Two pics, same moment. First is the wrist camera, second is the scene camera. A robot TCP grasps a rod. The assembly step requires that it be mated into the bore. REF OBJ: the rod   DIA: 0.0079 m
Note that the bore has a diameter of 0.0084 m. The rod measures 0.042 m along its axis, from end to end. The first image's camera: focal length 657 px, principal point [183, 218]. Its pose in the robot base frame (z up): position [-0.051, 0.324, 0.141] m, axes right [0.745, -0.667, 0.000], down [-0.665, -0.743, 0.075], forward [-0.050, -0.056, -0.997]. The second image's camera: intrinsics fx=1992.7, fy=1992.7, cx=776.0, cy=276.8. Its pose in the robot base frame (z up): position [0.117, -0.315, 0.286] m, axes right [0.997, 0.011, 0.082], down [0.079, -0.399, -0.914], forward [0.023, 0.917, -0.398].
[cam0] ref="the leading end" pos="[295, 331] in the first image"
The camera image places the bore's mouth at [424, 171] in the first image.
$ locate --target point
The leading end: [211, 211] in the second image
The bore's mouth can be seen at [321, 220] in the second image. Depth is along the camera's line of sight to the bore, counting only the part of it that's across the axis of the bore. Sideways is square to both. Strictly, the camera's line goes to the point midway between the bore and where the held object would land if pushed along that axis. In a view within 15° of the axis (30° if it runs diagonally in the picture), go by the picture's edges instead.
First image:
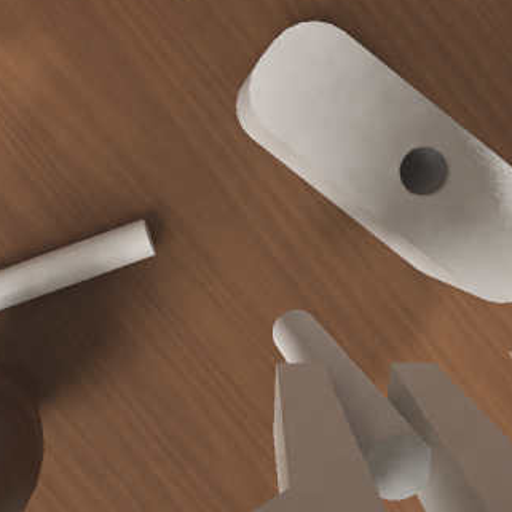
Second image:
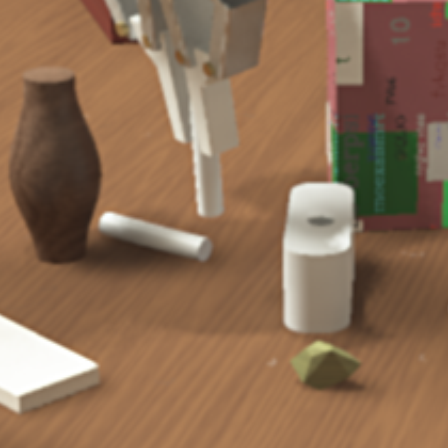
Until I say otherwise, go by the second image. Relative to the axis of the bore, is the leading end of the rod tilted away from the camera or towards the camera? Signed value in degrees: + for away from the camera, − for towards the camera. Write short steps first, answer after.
If it were straight, the rod would be seen about 68° from end-on
It's seen about 60° from end-on
Its rear end leans 68 - 60 = 8° towards the camera, so its leading end points away from the camera
So: 8
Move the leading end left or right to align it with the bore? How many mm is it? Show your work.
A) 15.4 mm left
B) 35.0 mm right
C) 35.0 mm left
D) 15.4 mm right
Leading end at [211, 211], bore at [321, 220]
Gap along the axis ≈ 2.5 mm
Pushed straight in, it lands at [211, 218]
Its miss has a component of 109.7 px left
Scale that way ≈ 3.13 px/mm
Offset = 109.7 / 3.13 = 35.0 mm
So: B
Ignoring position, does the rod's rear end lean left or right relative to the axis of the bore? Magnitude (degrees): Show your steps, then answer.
Leading end at [211, 211]
20 mm back along its center line: [207, 157]
If it were straight, that would be at [209, 153]
The difference has a component of 2.1 px left
At about 3.21 px/mm, that's 2.1 / 3.21 = 0.7 mm
Its rear end leans asin(0.7 / 20) = 2° that way, so its leading end points right
So: Left, 2°
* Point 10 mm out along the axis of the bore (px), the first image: [448, 171]
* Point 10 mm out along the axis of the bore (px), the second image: [320, 192]
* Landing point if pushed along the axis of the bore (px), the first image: [292, 328]
